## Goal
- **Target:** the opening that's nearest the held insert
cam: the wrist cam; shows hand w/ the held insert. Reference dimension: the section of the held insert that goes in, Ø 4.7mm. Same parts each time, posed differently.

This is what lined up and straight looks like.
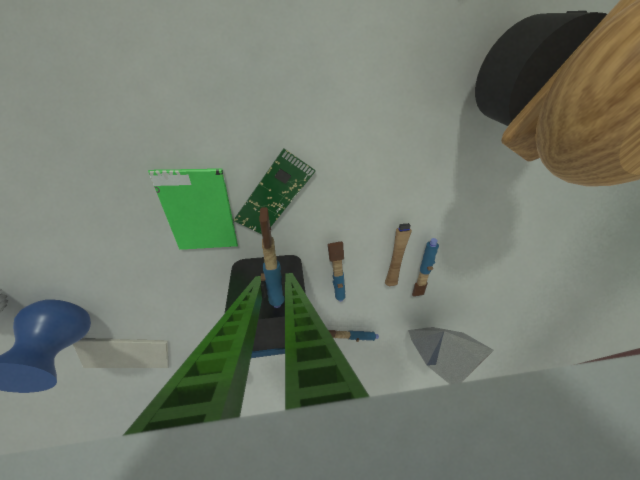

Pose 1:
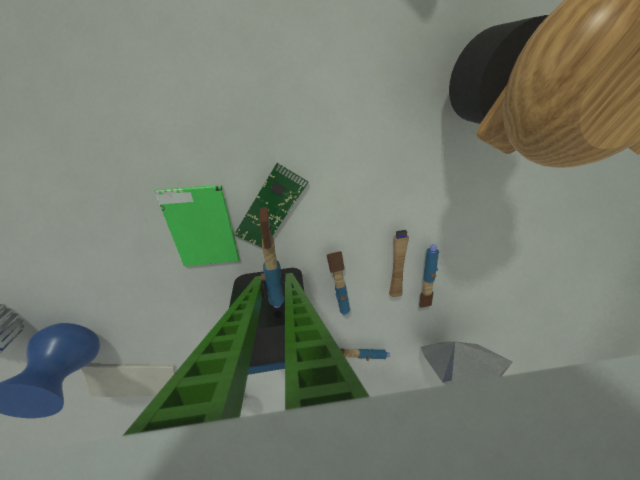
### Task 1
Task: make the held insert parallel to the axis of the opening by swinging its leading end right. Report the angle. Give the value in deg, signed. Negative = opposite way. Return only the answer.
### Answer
2
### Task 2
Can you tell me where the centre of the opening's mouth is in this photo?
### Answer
(277, 314)
